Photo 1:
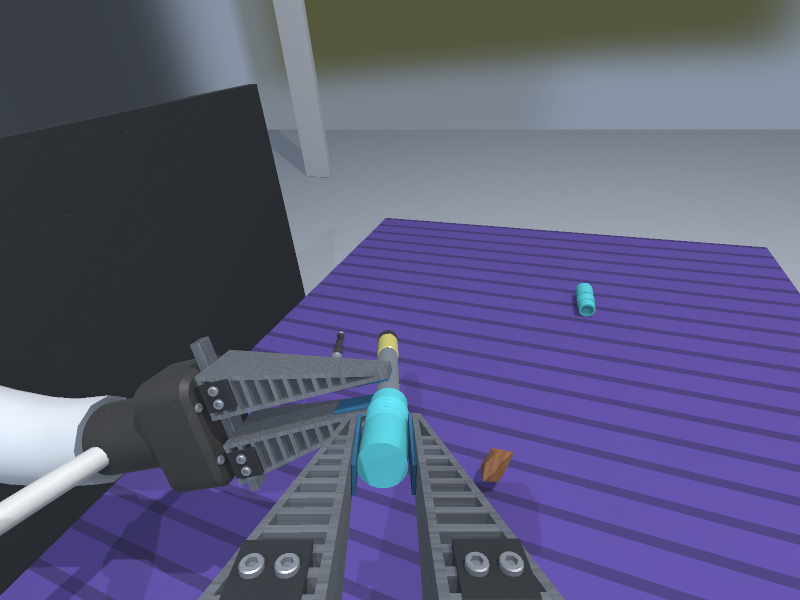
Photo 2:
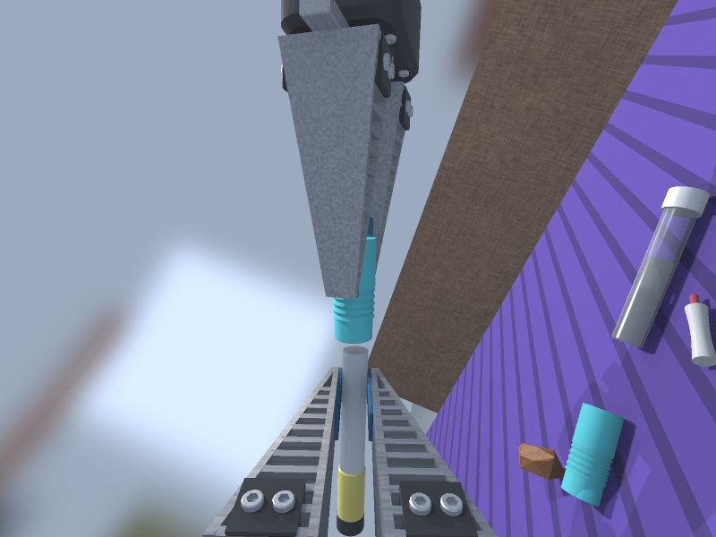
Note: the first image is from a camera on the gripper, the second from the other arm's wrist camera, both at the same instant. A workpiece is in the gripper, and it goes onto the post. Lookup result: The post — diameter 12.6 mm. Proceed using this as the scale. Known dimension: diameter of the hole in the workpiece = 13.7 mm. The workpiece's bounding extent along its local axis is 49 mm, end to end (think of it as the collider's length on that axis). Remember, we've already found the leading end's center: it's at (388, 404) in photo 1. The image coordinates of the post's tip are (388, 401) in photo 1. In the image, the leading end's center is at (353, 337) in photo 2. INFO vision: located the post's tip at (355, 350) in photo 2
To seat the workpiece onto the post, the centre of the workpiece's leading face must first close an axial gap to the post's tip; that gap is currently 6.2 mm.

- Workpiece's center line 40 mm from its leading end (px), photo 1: (383, 452)
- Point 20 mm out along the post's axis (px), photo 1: (388, 421)
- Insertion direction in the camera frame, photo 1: [-0.03, -0.25, 0.97]
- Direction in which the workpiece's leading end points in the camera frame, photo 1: [0.03, -0.25, 0.97]
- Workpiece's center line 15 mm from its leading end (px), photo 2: (353, 307)
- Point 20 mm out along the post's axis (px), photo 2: (356, 310)
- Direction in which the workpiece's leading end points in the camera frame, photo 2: [-0.02, 0.99, 0.16]
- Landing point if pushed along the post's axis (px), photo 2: (352, 349)
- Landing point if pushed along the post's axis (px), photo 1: (388, 398)
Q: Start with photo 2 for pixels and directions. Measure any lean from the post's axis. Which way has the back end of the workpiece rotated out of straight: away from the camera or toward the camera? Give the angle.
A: Toward the camera, 3°
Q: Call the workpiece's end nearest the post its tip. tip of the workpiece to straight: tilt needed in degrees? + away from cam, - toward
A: -3°
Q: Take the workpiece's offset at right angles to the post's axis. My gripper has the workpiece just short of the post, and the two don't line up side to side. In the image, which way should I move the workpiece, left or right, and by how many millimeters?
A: Right, 1.3 mm
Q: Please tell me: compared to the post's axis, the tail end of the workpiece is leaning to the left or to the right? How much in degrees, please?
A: Left, 1°
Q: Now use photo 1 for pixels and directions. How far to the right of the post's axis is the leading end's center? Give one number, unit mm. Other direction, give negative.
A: 0.5
